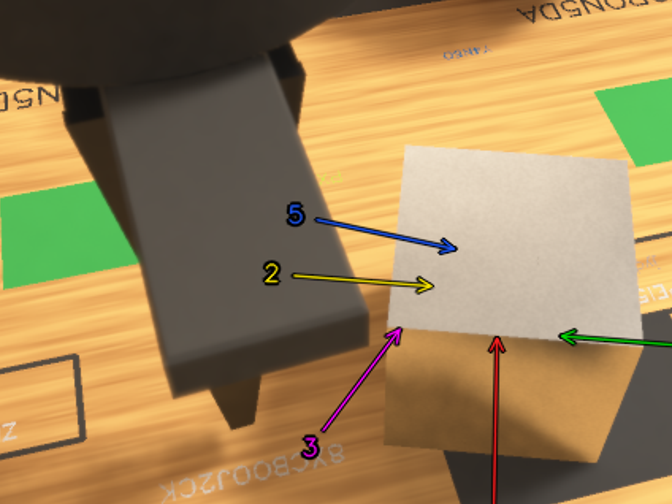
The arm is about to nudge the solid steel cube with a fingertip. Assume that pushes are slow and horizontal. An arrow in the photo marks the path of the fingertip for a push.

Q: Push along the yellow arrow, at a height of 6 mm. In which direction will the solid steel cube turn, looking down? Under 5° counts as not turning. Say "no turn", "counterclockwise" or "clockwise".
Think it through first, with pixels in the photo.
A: The push goes from (293, 275) to (431, 286).
In the photo, it goes mostly right.
The center of mass is at (502, 306). Projected to the push's height, it's at (494, 350).
The push's line passes above the center of mass.
Pushing right, above the center of mass, turns it clockwise.
Answer: clockwise
